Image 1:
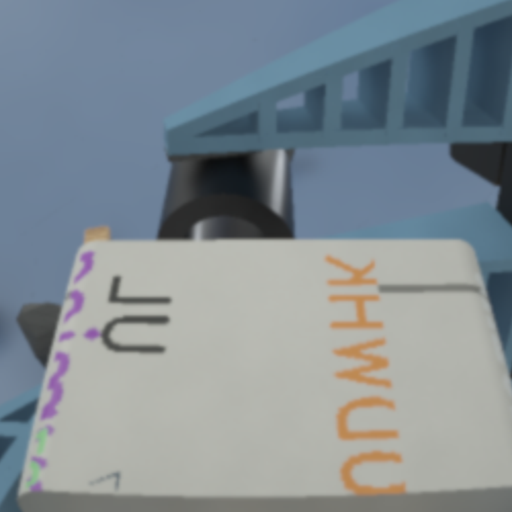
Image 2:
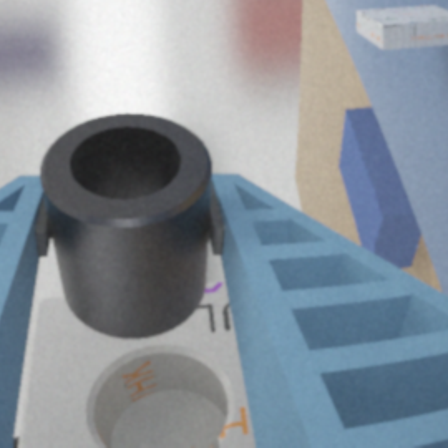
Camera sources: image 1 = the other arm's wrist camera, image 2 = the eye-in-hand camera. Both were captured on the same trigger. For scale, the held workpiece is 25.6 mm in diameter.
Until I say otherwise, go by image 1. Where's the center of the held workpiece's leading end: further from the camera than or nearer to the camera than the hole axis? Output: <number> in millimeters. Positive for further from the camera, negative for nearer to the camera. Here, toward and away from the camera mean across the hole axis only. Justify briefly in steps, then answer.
Image 1: leading end at [225, 254], hole at [302, 371]
Image 2: leading end at [134, 279], hole at [159, 405]
Let g be the gap along the axis, d the offset away from image 1's camera, and s the offset to the right in image 1
s ≈ -13.1 mm
In image 1 it looks 21.3 mm out along the axis: 0.78 g - 0.62 d - 0.04 s = 21.3
In image 2 it looks 2.2 mm across the axis (right is positive): 0.98 d - 0.2 s = 2.2
Solving: g = 26.3 mm, d = -0.4 mm
Answer: -0.4
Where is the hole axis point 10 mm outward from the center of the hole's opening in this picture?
[300, 323]
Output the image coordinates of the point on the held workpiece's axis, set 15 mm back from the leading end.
[228, 209]
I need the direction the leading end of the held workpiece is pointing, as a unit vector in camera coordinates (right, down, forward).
[0.06, 0.57, -0.82]
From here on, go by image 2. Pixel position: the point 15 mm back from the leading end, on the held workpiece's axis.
[129, 223]
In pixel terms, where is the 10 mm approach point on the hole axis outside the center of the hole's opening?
[152, 383]
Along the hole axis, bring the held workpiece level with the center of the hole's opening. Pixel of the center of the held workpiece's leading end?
[153, 351]
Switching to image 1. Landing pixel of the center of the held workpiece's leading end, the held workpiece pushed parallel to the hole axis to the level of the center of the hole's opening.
[218, 368]
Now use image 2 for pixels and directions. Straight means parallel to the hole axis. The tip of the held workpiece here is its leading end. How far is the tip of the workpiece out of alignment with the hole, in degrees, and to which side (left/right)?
6 degrees, left
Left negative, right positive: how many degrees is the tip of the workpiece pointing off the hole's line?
-6°
